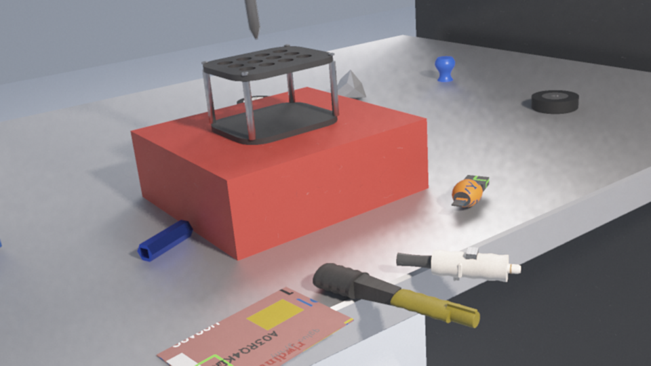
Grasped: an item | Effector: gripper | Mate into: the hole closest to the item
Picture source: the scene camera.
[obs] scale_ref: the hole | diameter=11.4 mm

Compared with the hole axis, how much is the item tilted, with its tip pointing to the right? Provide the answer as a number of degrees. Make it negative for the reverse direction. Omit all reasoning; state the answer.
+3
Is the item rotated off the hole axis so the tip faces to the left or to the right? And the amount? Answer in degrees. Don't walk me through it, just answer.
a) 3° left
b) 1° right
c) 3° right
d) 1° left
c
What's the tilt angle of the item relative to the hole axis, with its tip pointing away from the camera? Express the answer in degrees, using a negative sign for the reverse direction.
0
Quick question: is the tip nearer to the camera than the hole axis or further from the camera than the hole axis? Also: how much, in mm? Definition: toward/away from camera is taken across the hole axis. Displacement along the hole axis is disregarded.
Hard to tell from this view: somewhere between 8.0 mm nearer and 8.0 mm further. A closer look or another angle would help.
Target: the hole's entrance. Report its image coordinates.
[262, 55]
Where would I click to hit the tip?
[256, 39]
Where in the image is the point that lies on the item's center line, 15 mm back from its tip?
[253, 18]
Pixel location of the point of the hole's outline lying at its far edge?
[262, 53]
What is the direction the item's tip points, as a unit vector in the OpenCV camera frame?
[0.13, 0.92, 0.37]
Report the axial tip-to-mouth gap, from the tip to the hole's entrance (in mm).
11.5 mm
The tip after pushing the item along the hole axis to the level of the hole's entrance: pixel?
[258, 55]
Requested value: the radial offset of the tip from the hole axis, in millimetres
3.3 mm
